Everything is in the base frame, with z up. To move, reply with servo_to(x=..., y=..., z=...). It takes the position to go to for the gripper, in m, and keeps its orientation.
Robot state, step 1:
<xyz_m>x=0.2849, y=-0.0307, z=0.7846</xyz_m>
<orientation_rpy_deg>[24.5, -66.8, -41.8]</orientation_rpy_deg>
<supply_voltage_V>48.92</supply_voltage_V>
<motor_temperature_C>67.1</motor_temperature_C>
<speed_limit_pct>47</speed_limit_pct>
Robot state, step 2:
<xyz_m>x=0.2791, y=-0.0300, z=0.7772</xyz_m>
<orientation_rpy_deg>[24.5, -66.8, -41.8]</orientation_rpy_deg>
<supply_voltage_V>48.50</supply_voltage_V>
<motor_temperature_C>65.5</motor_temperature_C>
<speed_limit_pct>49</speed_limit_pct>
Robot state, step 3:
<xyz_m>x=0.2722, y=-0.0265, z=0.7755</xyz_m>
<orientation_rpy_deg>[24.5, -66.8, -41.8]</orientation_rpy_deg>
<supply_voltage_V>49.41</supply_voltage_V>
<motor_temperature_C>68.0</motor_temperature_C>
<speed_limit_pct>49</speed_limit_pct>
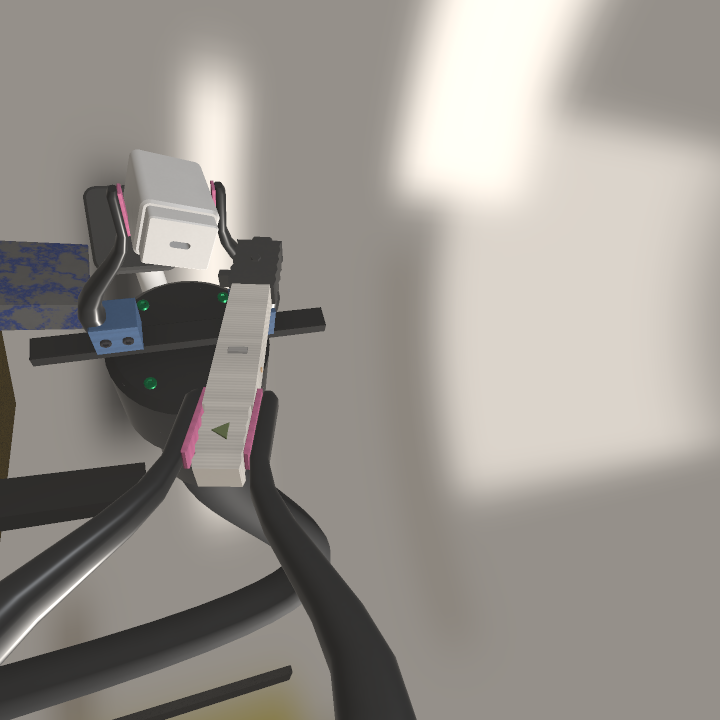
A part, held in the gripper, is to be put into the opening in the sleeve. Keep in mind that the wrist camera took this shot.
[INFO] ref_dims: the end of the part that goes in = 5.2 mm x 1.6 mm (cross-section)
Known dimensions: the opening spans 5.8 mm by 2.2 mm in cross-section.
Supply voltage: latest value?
49.41 V
